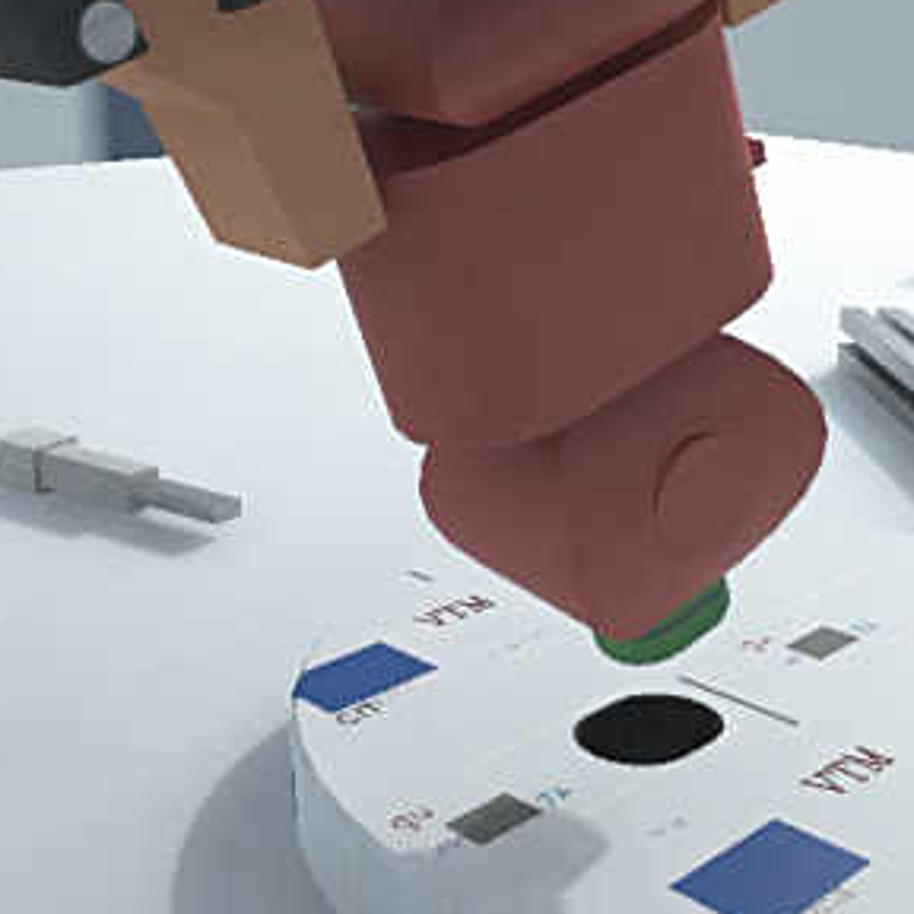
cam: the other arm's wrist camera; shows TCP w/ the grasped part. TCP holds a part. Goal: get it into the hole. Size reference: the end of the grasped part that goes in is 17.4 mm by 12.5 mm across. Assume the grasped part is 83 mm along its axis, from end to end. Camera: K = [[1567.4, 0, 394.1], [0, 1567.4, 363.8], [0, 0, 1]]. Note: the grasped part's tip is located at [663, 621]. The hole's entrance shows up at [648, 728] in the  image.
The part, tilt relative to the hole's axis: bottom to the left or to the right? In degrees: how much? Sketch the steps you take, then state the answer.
Bottom at [663, 621]
50 mm back along its center line: [556, 242]
If it were straight, that would be at [674, 196]
The difference has a component of 112.9 px to the left
At about 9.5 px/mm, that's 112.9 / 9.5 = 11.9 mm
Its rear end leans asin(11.9 / 50) = 14° that way, so its bottom points to the right
=> 14 degrees right
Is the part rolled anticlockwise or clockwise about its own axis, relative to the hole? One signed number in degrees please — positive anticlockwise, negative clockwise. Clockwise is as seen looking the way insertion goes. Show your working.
Across its bottom, its midline runs from [611, 658] to [713, 585]
Matched to the hole, that would run from [621, 663] to [703, 581]
So it's rolled about 11° clockwise
=> -11
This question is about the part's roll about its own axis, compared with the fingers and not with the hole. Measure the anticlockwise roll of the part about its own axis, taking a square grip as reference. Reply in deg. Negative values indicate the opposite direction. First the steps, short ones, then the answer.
Across its bottom, its midline runs from [611, 658] to [713, 585]
Square in the fingers, that would run from [614, 660] to [710, 583]
So it's rolled about 3° clockwise
=> -3
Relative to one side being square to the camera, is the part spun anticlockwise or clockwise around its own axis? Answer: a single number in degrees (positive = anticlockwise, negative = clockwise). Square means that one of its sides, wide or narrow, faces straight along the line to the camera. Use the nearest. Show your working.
Across its bottom, its midline runs from [611, 658] to [713, 585]
Square to the camera, that would run from [595, 638] to [731, 603]
So it's rolled about 33° anticlockwise
=> +33
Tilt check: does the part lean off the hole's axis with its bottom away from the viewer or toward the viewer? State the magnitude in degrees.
15 degrees away
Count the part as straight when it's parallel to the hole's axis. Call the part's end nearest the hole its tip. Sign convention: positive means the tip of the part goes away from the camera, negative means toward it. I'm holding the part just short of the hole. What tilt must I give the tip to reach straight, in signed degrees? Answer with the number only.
-15
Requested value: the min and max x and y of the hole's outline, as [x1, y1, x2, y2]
[577, 695, 719, 764]
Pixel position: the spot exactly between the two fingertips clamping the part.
[514, 113]
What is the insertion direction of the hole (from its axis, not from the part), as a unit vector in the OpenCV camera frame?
[0.02, 0.97, 0.25]
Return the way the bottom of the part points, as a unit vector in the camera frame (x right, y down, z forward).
[0.29, 0.85, 0.43]
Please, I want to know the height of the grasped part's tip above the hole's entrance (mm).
14.4
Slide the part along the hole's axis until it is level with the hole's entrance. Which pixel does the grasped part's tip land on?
[660, 732]
